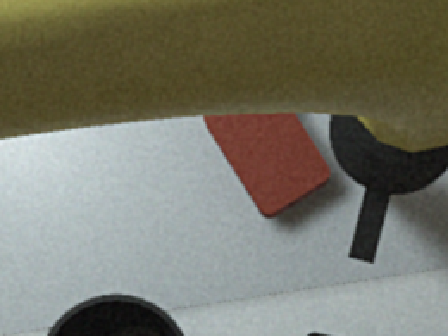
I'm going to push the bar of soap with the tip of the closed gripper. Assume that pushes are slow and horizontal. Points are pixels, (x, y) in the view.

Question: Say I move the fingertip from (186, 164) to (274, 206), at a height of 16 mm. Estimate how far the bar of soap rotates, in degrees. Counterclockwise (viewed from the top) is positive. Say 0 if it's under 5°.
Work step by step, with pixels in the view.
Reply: In the view, it goes mostly right.
The center of mass is at (266, 147).
The push's line passes below the center of mass.
Pushing right, below the center of mass, turns it counterclockwise.
Answer: 17
